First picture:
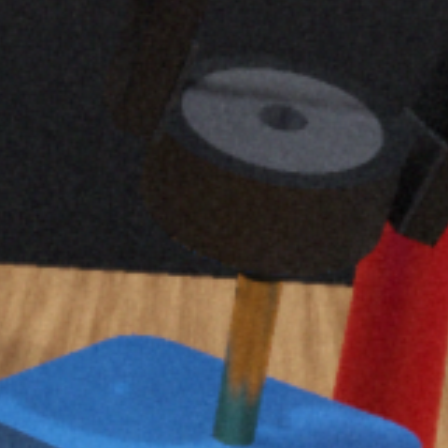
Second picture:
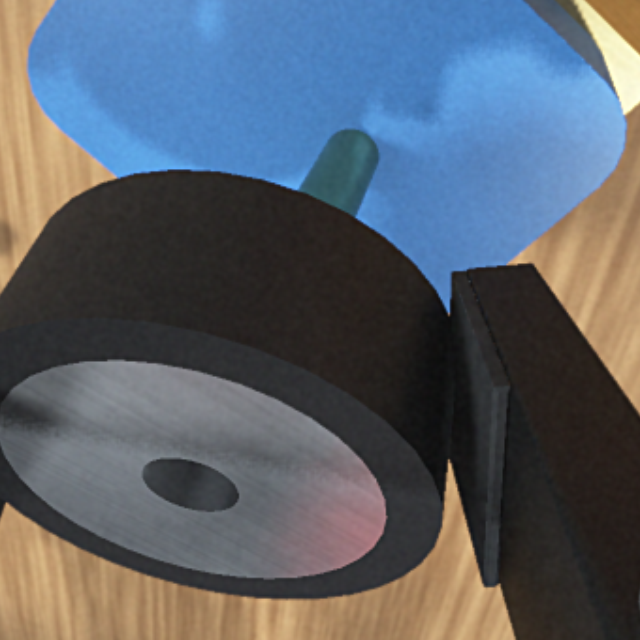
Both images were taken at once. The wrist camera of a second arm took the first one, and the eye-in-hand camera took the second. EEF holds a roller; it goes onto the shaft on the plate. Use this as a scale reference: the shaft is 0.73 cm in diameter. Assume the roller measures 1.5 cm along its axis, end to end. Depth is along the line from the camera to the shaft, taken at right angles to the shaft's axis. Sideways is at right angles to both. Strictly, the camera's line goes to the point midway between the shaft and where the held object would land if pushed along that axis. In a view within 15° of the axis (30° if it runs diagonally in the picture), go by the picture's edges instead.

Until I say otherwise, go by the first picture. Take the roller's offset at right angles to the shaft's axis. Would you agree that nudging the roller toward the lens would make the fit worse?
Yes
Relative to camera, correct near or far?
Far
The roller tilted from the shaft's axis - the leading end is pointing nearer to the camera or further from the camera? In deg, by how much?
further, 17 degrees
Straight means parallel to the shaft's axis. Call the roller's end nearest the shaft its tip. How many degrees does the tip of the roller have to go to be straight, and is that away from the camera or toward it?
17°, toward the camera
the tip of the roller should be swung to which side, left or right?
right
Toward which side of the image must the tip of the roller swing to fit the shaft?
Right
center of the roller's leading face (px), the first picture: (260, 206)
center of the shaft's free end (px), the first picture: (261, 275)
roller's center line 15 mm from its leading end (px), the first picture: (282, 118)
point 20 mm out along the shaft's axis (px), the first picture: (282, 150)
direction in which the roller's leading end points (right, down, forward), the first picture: [-0.11, 0.72, 0.68]
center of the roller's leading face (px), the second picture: (243, 331)
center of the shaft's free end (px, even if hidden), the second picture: (299, 256)
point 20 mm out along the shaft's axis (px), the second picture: (239, 374)
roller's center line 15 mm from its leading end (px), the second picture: (190, 484)
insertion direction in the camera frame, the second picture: [0.17, -0.43, 0.89]
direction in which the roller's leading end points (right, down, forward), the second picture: [0.17, -0.67, 0.72]
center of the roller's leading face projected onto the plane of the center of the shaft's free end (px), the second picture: (277, 269)
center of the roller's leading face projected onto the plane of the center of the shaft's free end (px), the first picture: (248, 278)
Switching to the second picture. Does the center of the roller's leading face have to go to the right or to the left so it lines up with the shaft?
right
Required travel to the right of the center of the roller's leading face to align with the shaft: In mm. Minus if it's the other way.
1
